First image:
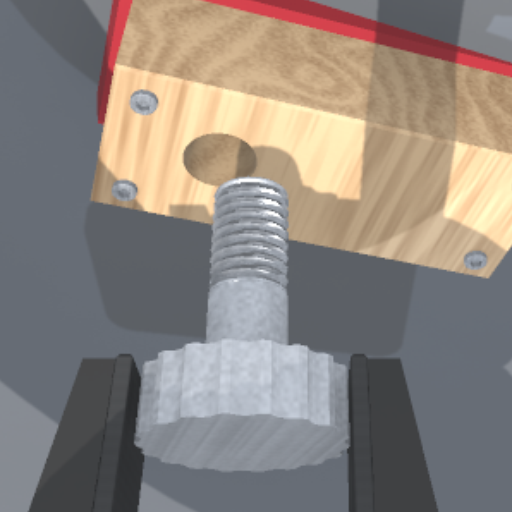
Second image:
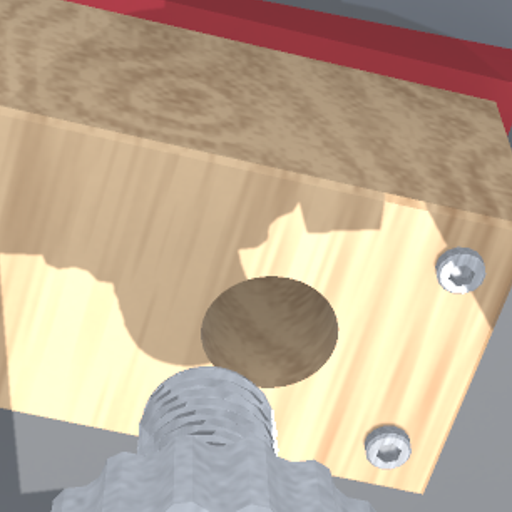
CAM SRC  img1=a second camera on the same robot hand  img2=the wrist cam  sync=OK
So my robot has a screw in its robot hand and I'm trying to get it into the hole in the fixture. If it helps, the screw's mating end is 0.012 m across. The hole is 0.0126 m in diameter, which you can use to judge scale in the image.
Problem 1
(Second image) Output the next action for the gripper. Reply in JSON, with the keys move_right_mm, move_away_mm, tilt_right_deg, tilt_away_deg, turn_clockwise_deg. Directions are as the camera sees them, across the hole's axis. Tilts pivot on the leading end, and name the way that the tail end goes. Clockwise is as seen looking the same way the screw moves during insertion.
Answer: {"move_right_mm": 6.0, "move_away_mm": -2.0, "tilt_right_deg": 0, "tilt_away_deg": 13, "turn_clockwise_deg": 0}
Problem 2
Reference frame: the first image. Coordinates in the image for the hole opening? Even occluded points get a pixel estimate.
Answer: (219, 160)
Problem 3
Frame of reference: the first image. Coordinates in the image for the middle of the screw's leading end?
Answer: (251, 194)
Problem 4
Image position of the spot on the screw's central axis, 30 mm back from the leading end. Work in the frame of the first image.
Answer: (245, 380)
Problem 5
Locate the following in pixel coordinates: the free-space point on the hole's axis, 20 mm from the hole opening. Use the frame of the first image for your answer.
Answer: (209, 252)
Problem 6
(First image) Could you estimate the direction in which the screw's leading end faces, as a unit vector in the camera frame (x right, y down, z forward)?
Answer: [-0.01, -0.82, 0.57]
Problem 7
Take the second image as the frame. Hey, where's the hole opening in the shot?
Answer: (269, 333)
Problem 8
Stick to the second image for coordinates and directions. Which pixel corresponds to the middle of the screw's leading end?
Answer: (207, 425)
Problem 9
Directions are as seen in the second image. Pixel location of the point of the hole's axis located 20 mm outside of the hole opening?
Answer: (282, 482)
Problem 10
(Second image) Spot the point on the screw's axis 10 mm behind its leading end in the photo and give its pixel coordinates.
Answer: (208, 482)
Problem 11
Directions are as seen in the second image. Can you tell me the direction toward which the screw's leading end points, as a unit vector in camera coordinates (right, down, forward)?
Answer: [0.01, -0.25, 0.97]
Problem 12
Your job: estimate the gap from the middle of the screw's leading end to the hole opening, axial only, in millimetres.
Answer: 10 mm
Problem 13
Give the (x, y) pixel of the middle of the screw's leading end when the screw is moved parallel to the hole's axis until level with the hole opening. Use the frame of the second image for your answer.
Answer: (204, 354)
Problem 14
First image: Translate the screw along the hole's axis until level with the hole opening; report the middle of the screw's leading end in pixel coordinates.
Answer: (254, 151)
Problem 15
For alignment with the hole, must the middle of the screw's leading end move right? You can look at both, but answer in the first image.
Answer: No
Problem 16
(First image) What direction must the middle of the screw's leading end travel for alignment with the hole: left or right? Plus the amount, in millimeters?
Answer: Left, 6 mm
